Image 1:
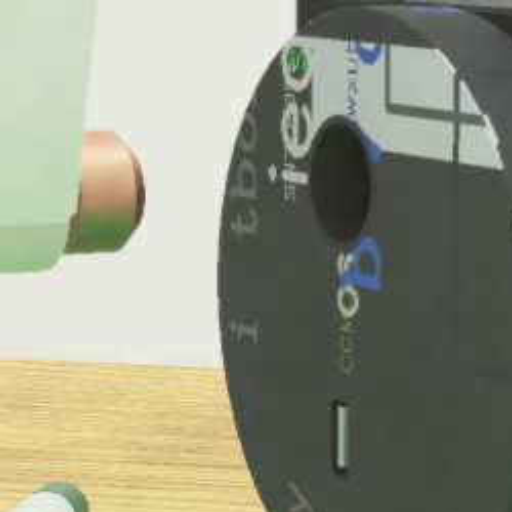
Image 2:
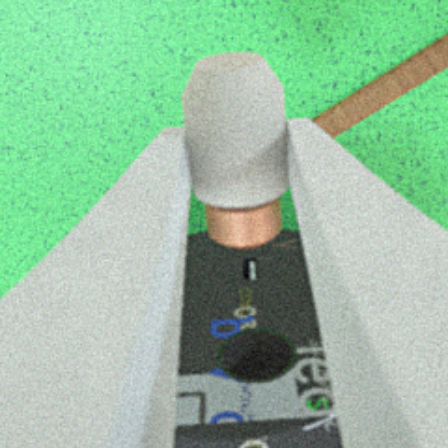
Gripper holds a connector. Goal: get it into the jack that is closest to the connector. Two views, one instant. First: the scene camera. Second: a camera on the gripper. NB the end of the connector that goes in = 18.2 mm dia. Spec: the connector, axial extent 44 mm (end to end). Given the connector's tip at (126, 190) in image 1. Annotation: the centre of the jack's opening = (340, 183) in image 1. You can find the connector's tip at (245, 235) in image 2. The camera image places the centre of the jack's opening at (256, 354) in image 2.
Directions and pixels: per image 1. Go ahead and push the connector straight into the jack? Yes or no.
Yes. It's lined up and straight, so guide it straight in.

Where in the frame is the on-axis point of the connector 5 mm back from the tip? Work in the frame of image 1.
(95, 191)

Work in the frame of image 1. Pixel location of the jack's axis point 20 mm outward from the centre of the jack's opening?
(226, 187)

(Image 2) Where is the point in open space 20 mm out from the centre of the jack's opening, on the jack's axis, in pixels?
(250, 292)

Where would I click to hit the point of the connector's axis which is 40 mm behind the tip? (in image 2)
(231, 78)

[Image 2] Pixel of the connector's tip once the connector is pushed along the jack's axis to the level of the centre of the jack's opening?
(256, 354)

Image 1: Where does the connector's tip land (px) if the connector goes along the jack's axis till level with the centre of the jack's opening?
(340, 182)
